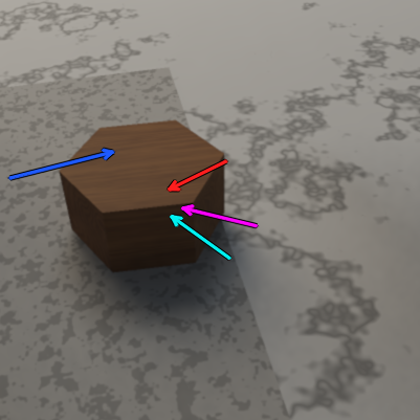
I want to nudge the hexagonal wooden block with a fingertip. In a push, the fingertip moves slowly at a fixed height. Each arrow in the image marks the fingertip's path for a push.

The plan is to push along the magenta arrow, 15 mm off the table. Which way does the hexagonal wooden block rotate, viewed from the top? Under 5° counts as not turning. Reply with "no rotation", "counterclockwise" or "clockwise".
no rotation

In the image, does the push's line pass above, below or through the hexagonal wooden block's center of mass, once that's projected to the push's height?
Through it

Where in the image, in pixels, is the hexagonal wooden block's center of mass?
[145, 192]

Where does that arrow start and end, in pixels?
From [256, 225] to [183, 208]
